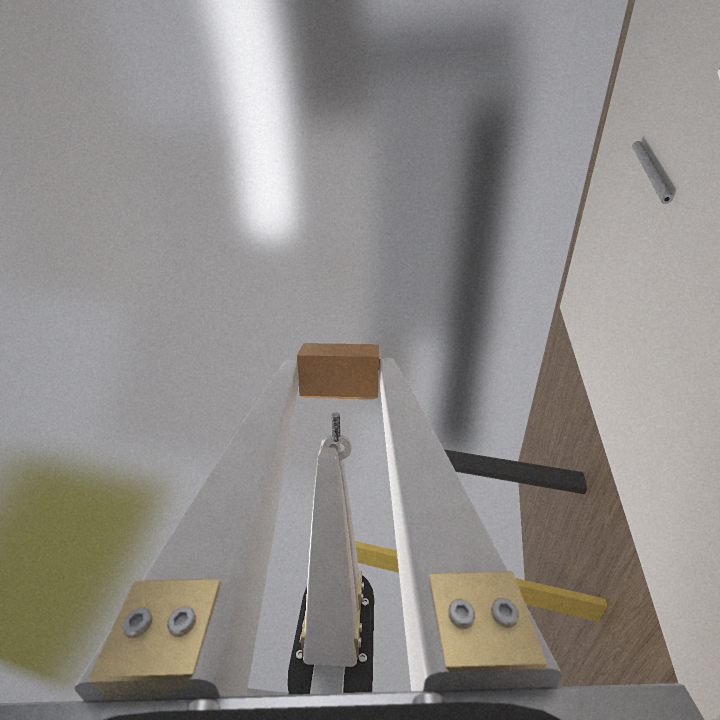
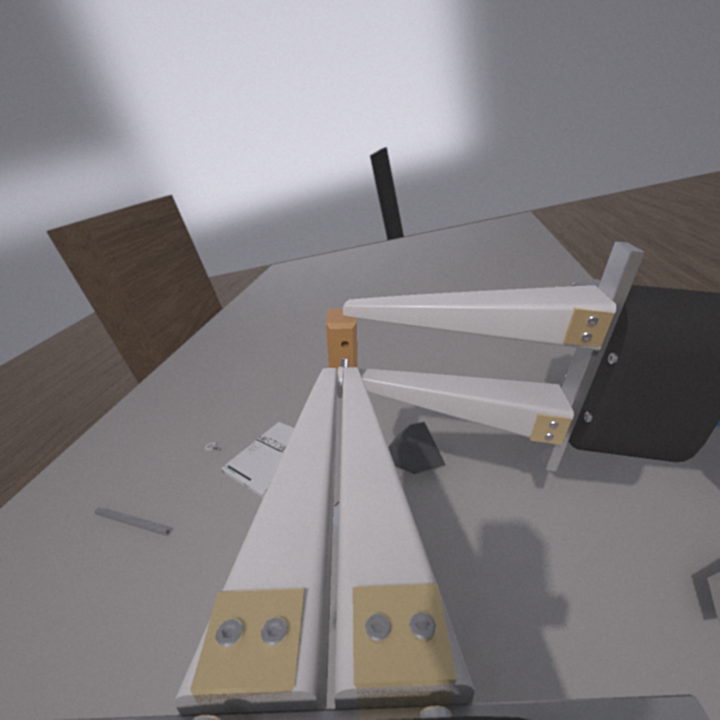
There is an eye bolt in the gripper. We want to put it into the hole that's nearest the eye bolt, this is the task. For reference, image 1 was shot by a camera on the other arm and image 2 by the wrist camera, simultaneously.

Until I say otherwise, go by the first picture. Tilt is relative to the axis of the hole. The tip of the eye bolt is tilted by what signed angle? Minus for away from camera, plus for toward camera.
+3°
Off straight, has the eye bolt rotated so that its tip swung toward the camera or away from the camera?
Toward the camera
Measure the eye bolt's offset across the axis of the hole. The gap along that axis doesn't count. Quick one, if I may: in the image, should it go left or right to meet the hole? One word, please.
left
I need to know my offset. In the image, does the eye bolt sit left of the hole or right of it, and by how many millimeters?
Right of it, 4.1 mm
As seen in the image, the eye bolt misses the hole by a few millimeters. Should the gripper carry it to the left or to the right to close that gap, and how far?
To the left, 4.1 mm
